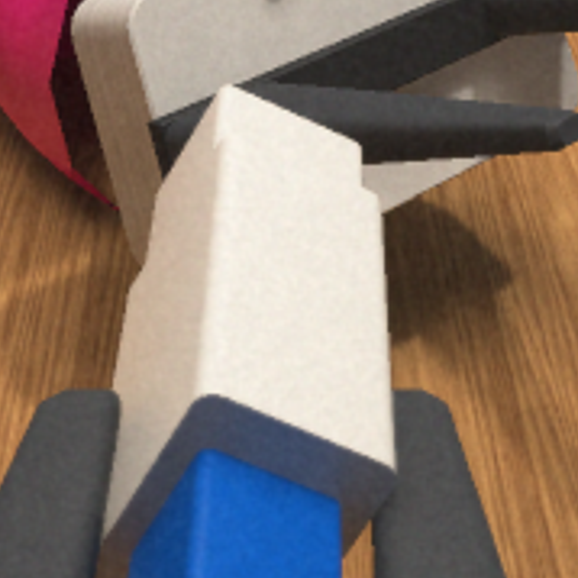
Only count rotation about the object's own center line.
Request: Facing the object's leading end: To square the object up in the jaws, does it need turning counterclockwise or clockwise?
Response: clockwise
